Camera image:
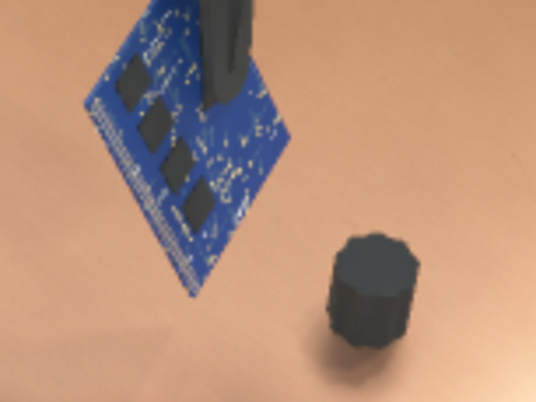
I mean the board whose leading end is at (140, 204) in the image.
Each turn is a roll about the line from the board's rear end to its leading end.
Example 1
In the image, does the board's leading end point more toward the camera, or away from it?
Toward
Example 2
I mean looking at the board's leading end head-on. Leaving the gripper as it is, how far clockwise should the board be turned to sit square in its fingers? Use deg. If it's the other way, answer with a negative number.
11
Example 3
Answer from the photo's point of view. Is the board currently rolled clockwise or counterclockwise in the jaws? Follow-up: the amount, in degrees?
Counterclockwise, 11°
